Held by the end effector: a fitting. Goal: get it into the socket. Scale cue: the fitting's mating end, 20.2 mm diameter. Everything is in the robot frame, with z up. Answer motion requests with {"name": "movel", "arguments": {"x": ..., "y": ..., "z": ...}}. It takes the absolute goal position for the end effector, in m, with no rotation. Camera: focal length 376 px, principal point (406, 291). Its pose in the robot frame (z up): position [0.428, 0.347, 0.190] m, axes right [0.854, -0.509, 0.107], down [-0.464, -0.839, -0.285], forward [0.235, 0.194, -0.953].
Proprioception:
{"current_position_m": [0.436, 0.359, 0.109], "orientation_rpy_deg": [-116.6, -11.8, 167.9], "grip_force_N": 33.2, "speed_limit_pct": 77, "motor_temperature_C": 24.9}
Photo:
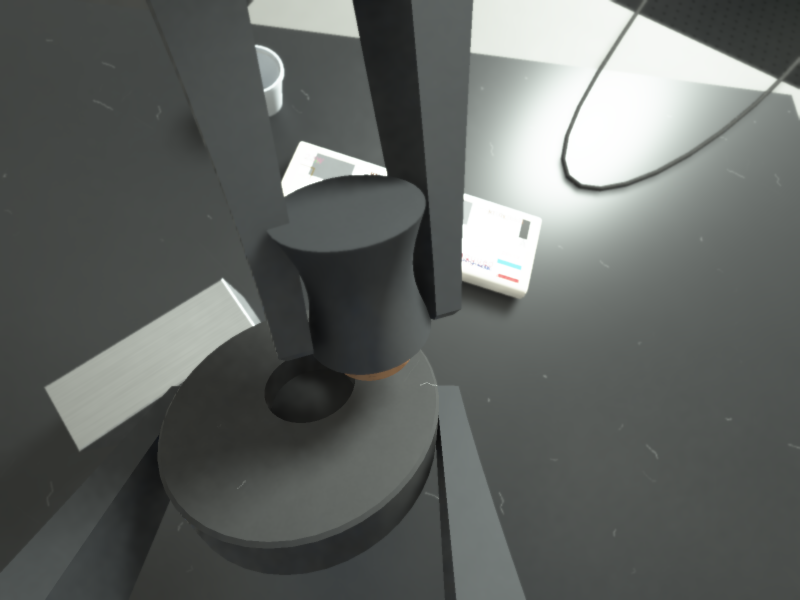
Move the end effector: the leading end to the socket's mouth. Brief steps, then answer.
Now at [0.436, 0.359, 0.109]
Move by [-0.018, 0.001, -0.011]
x: 0.436 - 0.018 = 0.418
y: 0.359 + 0.001 = 0.360
z: 0.109 - 0.011 = 0.098
So: {"name": "movel", "arguments": {"x": 0.418, "y": 0.360, "z": 0.098}}
